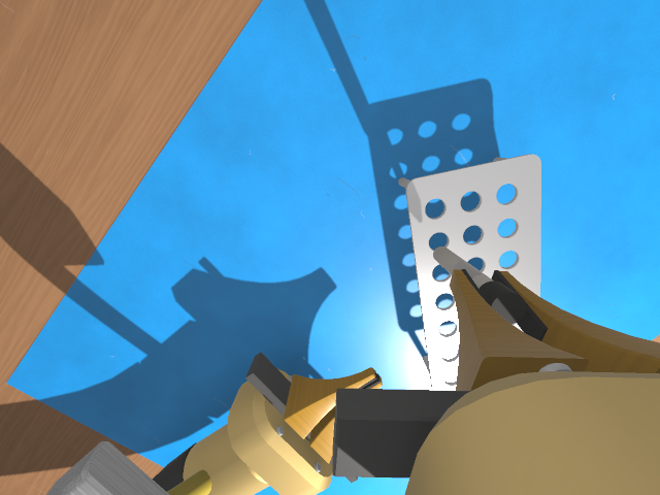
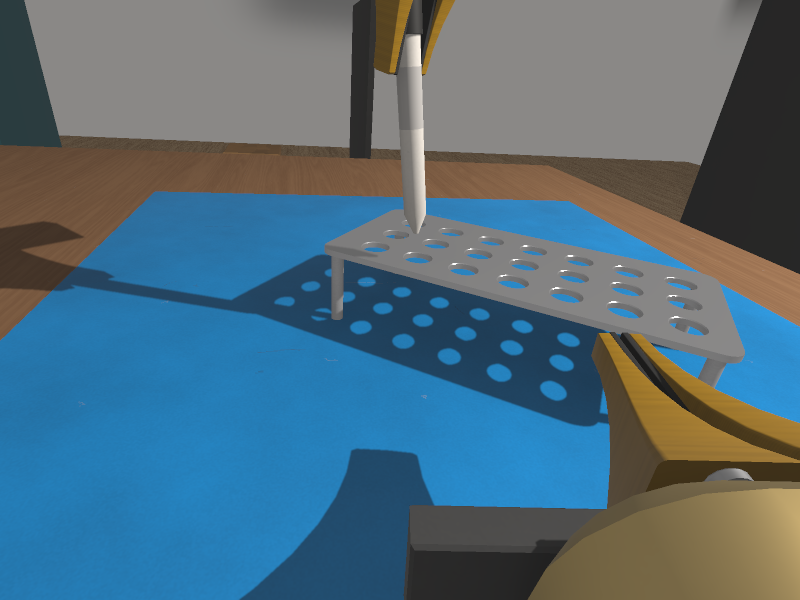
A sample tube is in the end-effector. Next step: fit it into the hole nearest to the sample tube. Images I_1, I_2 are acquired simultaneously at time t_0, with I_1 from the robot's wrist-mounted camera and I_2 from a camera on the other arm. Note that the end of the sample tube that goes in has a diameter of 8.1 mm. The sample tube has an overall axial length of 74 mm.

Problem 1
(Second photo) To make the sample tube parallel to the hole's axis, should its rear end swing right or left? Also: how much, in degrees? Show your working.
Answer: Leading end at (415, 232)
50 mm back along its center line: (409, 84)
If it were straight, that would be at (430, 84)
The difference has a component of 20.8 px left
At about 3.1 px/mm, that's 20.8 / 3.1 = 6.7 mm
Its rear end leans asin(6.7 / 50) = 8° that way, so its leading end points right
So: 8° right
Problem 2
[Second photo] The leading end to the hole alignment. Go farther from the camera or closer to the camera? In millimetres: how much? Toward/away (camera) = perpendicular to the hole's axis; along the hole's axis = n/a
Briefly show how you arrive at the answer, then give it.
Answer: The second photo: leading end at (415, 232), hole at (417, 257)
The first photo: leading end at (437, 251), hole at (438, 242)
Let g be the gap along the axis, d the offset away from the second photo's camera, and s the offset to the right in the second photo
s ≈ -1.6 mm
In the second photo it looks 9.0 mm out along the axis: 0.93 g + 0.37 d = 9.0
In the first photo it looks 3.9 mm across the axis (down is positive): -0.96 d + 0.28 s = 3.9
Solving: g = 11.5 mm, d = -4.5 mm
So: 4.5 mm farther
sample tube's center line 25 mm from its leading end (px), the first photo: (452, 263)
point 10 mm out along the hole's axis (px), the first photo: (445, 247)
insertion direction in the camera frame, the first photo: [-0.01, -0.32, 0.95]
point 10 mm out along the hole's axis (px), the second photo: (420, 233)
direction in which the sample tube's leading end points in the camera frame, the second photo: [0.06, 0.89, 0.45]
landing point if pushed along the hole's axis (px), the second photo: (413, 261)
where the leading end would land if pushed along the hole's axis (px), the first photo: (430, 244)
